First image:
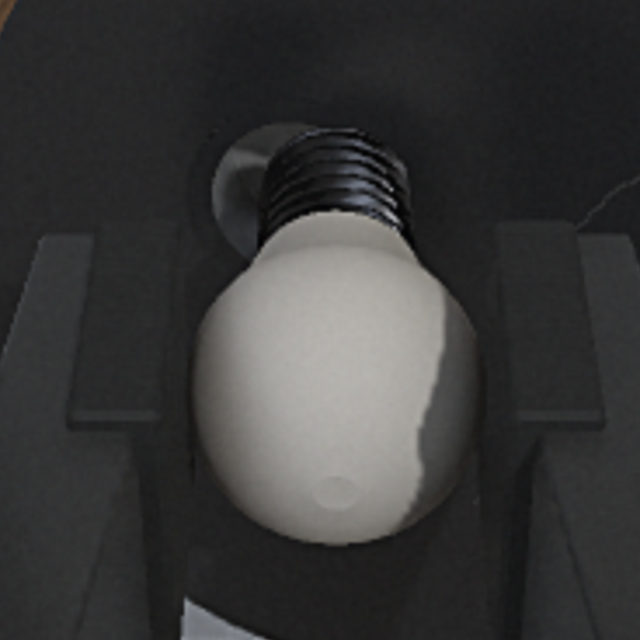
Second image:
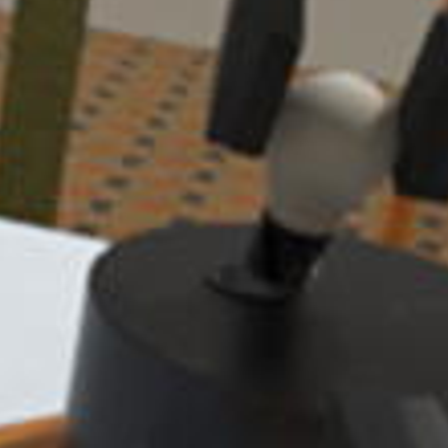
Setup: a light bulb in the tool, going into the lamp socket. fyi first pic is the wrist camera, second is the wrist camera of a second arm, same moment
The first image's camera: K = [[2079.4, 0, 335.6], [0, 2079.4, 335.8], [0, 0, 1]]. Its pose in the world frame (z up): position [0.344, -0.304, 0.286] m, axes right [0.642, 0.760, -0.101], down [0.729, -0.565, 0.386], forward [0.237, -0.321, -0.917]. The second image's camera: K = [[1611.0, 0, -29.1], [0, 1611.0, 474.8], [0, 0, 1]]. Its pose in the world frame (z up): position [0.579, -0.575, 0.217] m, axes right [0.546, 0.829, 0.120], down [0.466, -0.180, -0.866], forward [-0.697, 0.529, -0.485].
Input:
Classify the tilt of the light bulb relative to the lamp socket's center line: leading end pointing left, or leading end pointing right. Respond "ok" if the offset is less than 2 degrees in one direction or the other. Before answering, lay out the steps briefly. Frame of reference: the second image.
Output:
Leading end at [278, 270]
30 mm back along its center line: [331, 138]
If it were straight, that would be at [313, 117]
The difference has a component of 21.6 px right
At about 5.64 px/mm, that's 21.6 / 5.64 = 3.8 mm
Its back end leans asin(3.8 / 30) = 7° that way, so its leading end points left
Answer: left
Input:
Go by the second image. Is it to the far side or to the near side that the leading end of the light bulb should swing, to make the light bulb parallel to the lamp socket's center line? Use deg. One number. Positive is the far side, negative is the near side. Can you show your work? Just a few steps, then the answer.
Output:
If it were straight, the light bulb would be seen about 70° from end-on
It's seen about 56° from end-on
Its back end leans 70 - 56 = 14° to the near side, so its leading end points to the far side
Answer: -14
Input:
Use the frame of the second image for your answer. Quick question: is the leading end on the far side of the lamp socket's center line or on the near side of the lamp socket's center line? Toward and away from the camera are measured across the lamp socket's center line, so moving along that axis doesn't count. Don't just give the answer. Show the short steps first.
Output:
The second image: leading end at [278, 270], lamp socket at [254, 279]
The first image: leading end at [336, 187], lamp socket at [291, 199]
Let g be the gap along the axis, d the offset away from the second image's camera, and s the offset to the right in the second image
s ≈ 4.1 mm
In the second image it looks 2.6 mm out along the axis: 0.94 g + 0.35 d = 2.6
In the first image it looks -2.4 mm out along the axis: 0.35 g - 0.91 d - 0.21 s = -2.4
Solving: g = 1.9 mm, d = 2.4 mm
Answer: far side
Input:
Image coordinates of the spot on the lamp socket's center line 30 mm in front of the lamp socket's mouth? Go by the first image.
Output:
[245, 323]
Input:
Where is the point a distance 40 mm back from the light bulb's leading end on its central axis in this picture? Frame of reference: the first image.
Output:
[336, 483]
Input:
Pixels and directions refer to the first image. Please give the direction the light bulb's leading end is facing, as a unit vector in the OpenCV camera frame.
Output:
[0.00, -0.61, 0.79]
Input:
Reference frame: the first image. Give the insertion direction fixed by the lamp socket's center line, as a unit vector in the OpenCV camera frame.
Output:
[0.10, -0.39, 0.92]
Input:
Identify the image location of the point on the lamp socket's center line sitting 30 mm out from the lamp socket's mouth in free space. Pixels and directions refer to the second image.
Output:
[288, 126]
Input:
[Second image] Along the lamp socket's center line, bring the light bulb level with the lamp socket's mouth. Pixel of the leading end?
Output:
[276, 279]
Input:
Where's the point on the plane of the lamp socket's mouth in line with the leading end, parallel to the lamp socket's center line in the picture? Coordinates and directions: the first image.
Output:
[338, 180]
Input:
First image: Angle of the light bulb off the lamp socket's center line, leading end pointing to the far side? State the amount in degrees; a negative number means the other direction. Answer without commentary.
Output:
-13
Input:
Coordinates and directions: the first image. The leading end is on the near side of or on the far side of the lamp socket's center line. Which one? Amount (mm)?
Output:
near side, 3.2 mm
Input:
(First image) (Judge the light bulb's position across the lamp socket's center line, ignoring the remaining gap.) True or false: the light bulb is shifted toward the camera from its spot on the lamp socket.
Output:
True
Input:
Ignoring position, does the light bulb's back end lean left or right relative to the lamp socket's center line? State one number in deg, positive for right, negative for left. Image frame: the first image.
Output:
+10
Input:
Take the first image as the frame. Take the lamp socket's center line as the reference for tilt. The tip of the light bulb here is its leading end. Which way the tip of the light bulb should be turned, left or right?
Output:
It should be turned to the right.
